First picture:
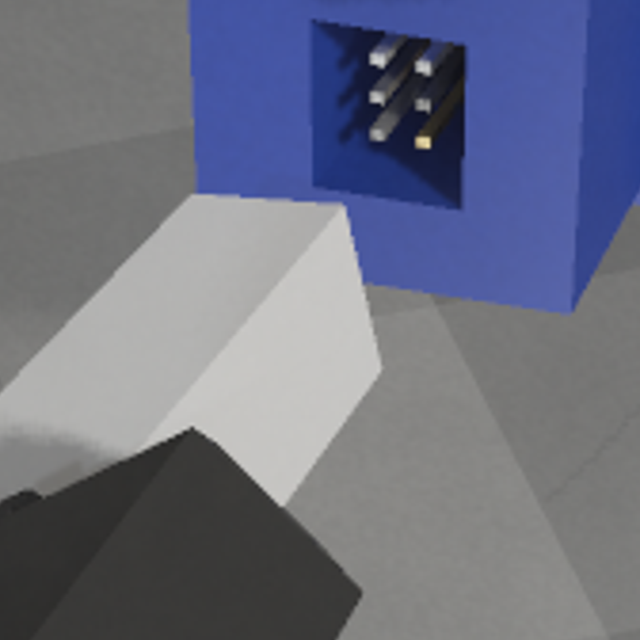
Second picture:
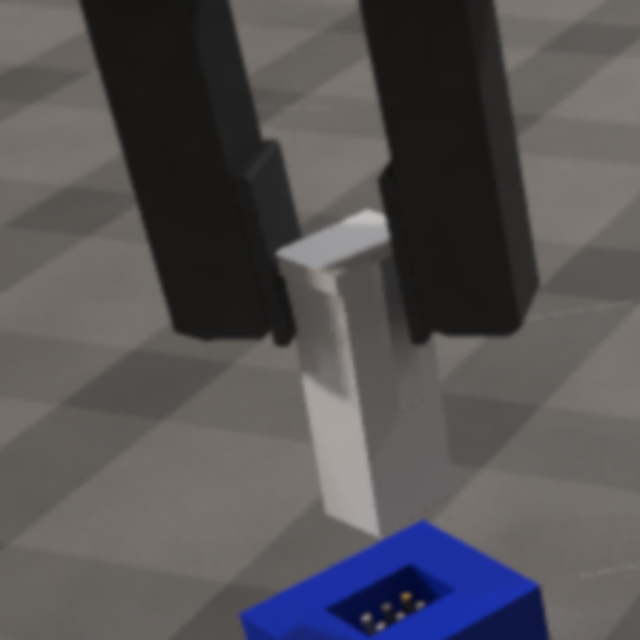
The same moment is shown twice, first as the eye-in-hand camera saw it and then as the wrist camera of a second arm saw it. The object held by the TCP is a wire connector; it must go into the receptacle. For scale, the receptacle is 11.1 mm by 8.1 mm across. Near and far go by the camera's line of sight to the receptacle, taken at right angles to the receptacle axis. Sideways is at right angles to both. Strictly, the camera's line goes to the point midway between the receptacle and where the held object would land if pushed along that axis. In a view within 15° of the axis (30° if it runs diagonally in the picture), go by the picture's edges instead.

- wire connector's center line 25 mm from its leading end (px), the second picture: (357, 283)
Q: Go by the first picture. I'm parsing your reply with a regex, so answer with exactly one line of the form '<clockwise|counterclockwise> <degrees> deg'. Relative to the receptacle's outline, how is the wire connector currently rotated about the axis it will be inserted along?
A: counterclockwise 9 deg
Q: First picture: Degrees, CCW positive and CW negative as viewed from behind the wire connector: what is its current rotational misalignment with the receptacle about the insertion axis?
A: 9°
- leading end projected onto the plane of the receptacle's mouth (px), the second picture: (409, 588)
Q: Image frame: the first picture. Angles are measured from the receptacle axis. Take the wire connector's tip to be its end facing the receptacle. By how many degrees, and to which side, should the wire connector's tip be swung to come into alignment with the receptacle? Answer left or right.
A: 2 degrees, left
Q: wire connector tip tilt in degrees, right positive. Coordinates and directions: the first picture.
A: 2
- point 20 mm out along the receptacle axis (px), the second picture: (351, 433)
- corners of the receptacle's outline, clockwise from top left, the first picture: (309, 18), (466, 44), (462, 211), (312, 187)
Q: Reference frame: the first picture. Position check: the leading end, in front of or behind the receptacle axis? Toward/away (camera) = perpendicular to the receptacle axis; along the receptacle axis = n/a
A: behind
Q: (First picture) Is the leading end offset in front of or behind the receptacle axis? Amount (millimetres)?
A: behind, 2.2 mm
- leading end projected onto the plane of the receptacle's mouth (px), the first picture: (388, 154)
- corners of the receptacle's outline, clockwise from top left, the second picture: (323, 609), (410, 563), (457, 590), (369, 637)
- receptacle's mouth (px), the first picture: (388, 117)
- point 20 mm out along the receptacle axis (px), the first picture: (183, 376)
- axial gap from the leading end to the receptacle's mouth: 10.5 mm
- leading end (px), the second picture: (390, 505)
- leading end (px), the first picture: (292, 279)
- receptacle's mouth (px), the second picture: (390, 599)
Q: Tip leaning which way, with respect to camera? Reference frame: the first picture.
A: Toward the camera.
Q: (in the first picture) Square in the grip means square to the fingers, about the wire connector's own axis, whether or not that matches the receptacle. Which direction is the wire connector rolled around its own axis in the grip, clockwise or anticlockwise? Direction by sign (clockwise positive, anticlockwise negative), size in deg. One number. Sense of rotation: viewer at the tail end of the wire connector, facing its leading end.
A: +31
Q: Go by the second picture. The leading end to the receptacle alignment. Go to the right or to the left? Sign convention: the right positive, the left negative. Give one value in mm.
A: -2.1
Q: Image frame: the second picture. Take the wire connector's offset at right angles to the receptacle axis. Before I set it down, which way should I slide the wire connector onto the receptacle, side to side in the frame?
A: Left
